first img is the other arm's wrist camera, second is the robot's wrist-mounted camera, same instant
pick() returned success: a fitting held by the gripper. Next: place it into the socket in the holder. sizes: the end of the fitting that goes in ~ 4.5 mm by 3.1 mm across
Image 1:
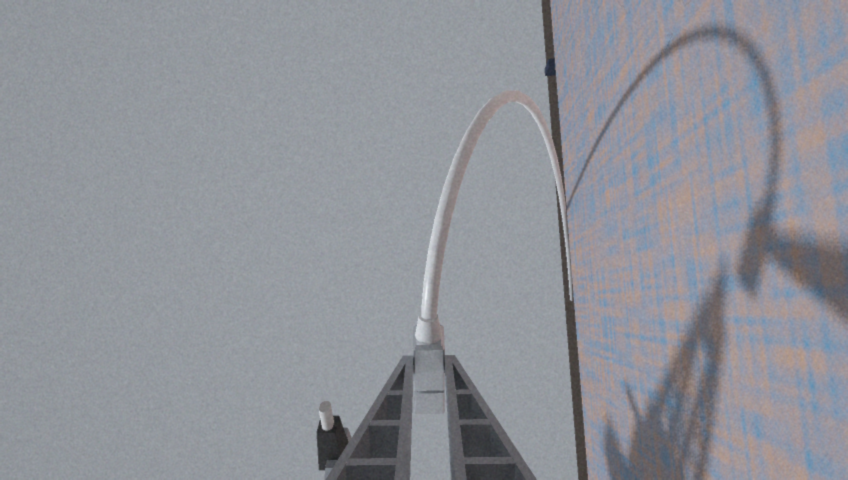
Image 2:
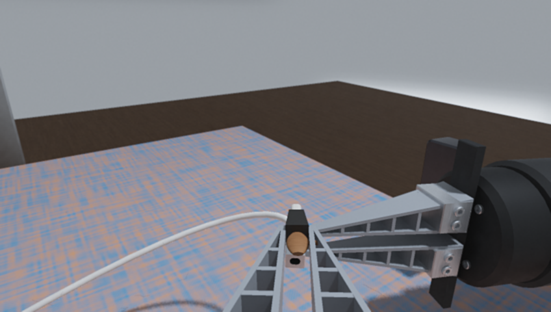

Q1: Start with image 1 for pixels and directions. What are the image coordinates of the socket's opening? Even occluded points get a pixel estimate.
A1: (429, 401)

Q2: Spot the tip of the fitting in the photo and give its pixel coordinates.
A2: (324, 406)

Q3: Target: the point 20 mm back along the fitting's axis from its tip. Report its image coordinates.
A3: (333, 454)

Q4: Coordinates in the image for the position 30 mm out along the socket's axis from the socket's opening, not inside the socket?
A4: (430, 471)

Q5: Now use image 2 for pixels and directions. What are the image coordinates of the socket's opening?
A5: (295, 261)

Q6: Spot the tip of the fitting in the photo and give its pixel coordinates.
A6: (295, 207)

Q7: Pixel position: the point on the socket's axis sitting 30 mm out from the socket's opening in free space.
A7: (295, 306)

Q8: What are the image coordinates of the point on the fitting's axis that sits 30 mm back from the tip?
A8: (297, 246)

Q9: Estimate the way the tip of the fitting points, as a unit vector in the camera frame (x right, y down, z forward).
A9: [0.03, -0.34, 0.94]

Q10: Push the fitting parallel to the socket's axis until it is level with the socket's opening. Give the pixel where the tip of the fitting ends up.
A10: (295, 204)

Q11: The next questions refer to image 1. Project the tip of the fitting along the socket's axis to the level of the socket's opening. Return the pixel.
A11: (323, 400)

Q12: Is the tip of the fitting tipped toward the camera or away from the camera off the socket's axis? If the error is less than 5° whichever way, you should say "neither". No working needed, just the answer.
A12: neither

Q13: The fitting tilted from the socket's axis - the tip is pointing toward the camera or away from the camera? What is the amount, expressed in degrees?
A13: Away, 1°

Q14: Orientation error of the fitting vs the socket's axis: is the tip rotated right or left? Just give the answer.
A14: Left

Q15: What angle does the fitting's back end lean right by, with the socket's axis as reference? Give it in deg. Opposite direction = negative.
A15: +2

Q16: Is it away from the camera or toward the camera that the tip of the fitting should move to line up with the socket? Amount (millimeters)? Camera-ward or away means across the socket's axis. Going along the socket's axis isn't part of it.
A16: Toward, 5 mm

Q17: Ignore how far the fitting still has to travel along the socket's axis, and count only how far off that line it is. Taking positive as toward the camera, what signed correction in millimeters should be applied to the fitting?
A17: +5 mm

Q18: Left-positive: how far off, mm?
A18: 29 mm

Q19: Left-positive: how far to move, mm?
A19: -29 mm

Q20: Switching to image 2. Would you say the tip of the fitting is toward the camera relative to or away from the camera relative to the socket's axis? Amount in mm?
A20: Toward, 29 mm

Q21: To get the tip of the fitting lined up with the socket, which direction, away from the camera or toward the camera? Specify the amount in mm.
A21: Away, 29 mm
